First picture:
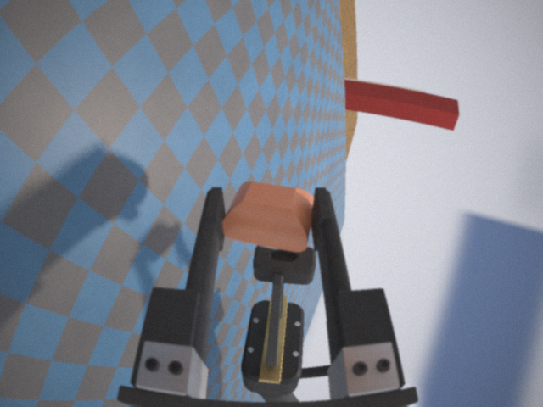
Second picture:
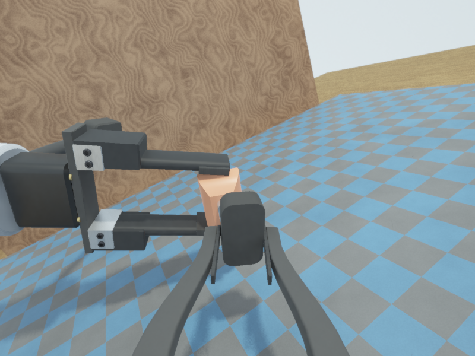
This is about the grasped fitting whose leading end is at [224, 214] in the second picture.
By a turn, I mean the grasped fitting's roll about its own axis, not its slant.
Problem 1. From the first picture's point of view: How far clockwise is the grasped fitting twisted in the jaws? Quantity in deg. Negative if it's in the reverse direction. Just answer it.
13
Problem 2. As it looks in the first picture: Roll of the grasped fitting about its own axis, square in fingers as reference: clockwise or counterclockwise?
Clockwise
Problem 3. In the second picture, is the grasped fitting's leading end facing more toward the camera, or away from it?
Toward
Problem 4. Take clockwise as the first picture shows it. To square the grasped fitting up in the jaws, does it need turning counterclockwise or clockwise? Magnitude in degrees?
13 degrees counterclockwise
